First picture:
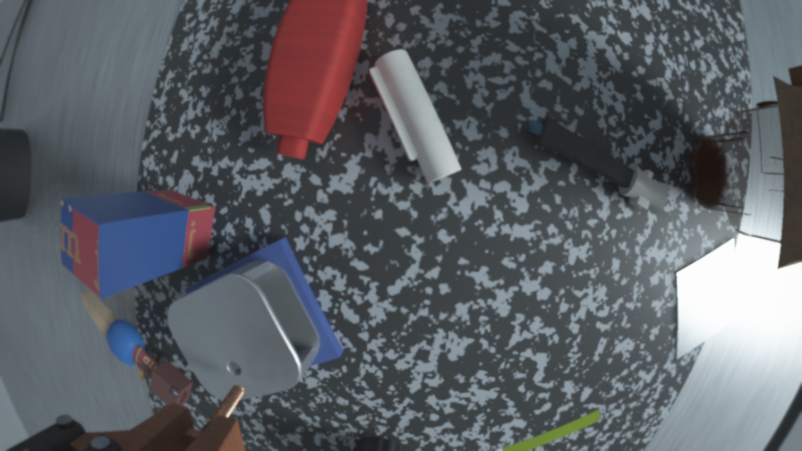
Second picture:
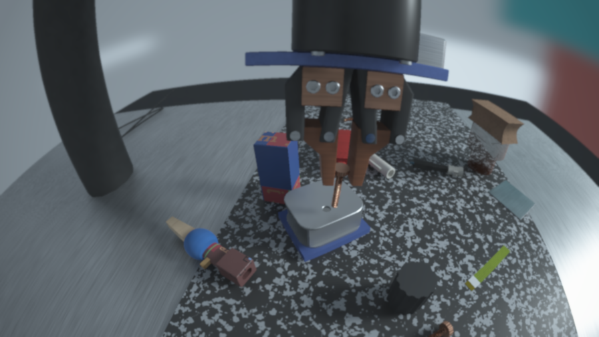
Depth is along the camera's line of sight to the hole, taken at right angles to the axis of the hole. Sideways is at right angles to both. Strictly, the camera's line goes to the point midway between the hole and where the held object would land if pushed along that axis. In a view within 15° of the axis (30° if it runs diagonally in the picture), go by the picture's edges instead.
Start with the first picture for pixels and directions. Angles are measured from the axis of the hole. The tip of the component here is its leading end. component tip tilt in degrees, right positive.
-4.4
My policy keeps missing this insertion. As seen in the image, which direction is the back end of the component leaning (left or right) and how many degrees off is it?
Right, 4.4 degrees
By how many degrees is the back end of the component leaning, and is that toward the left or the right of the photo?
4.4°, toward the right.
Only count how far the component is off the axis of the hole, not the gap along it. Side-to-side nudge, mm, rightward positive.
-5.6 mm
